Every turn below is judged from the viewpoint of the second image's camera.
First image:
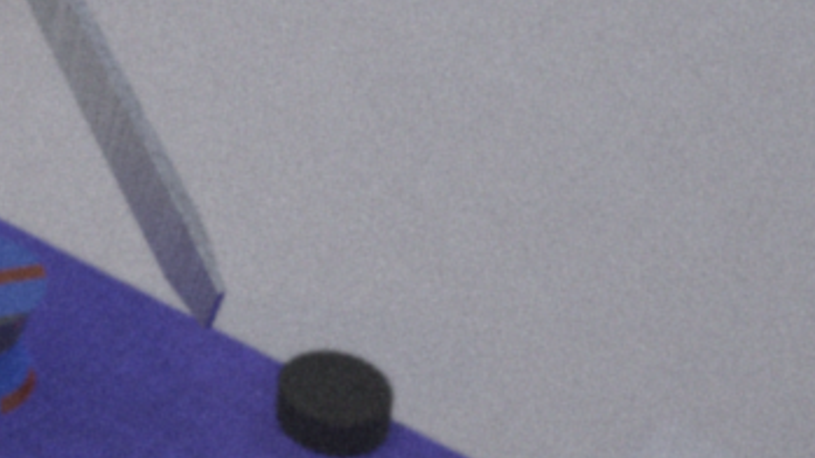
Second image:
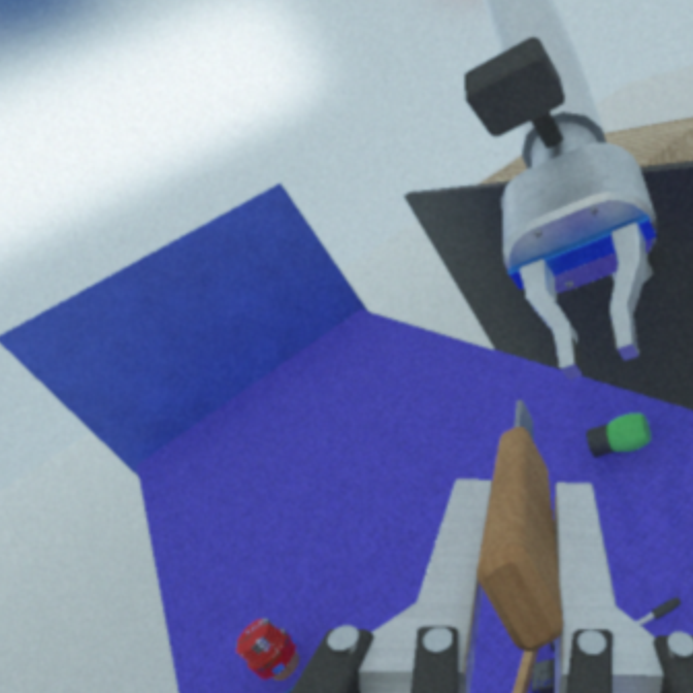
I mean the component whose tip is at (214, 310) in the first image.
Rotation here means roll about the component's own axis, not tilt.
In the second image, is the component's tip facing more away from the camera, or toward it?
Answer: away
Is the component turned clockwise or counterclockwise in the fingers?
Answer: counterclockwise
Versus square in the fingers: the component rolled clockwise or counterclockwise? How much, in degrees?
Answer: counterclockwise, 31°
